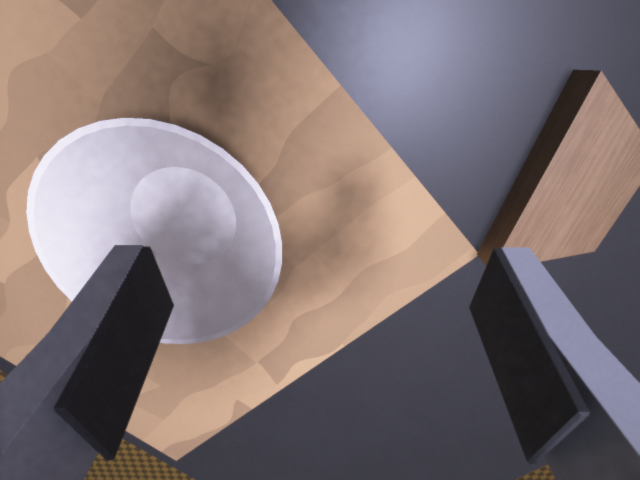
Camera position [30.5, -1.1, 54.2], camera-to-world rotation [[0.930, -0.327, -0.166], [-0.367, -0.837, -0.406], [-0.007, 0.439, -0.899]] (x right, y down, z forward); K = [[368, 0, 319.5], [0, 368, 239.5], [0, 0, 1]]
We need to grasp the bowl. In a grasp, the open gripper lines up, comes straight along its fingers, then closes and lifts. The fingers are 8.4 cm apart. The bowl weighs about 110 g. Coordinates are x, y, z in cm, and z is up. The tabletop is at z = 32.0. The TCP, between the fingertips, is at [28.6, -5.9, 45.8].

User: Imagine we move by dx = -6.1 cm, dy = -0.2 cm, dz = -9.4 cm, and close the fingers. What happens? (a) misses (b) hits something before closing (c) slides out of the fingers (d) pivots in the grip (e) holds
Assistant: d

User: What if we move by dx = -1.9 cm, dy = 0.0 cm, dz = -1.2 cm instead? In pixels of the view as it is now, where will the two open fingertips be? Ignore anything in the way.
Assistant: [127, 274] and [402, 276]

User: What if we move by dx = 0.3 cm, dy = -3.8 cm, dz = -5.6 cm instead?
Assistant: [265, 276] and [454, 277]

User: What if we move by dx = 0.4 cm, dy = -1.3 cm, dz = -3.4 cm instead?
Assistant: [227, 252] and [460, 253]

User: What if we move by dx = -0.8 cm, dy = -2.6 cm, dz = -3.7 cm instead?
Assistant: [219, 286] and [435, 287]

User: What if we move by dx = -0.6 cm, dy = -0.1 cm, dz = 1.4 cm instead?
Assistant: [120, 318] and [476, 320]

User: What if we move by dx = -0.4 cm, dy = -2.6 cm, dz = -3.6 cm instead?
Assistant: [226, 285] and [445, 286]

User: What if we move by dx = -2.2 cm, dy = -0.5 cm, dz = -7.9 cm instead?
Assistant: [195, 212] and [372, 213]

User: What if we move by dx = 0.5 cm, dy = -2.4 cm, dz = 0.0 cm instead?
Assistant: [224, 338] and [514, 340]
